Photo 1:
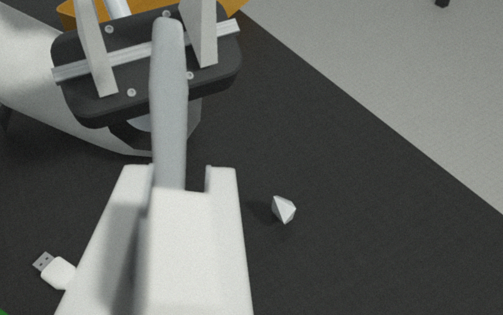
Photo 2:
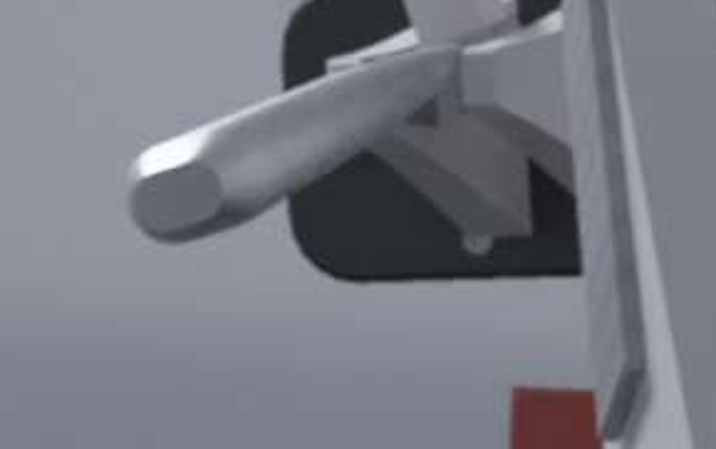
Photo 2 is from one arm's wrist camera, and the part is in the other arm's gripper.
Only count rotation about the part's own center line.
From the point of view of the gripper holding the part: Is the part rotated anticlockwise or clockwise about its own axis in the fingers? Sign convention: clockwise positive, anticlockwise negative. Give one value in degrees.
12.7

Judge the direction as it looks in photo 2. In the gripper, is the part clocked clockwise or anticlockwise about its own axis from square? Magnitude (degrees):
12.7 degrees anticlockwise

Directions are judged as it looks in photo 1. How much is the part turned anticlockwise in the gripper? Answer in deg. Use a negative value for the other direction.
-12.7

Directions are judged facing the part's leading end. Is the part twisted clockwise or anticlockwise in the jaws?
Anticlockwise
